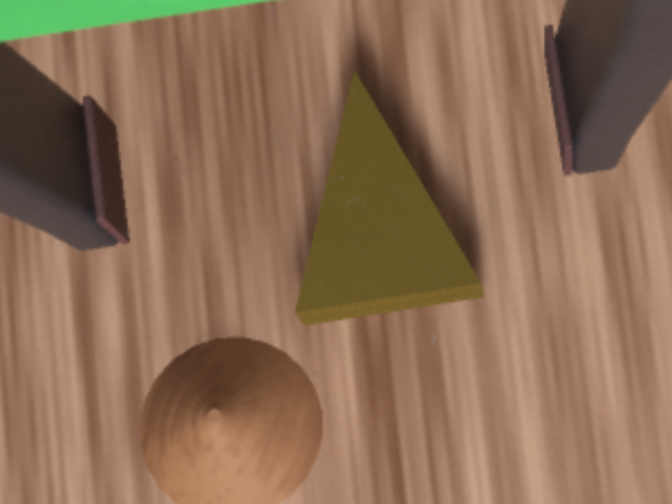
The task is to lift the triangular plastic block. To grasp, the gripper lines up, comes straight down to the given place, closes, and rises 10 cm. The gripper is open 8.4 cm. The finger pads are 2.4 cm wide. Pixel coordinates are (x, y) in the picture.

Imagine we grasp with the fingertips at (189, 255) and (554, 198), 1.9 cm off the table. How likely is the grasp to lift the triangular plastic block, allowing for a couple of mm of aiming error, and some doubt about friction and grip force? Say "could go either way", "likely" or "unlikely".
unlikely
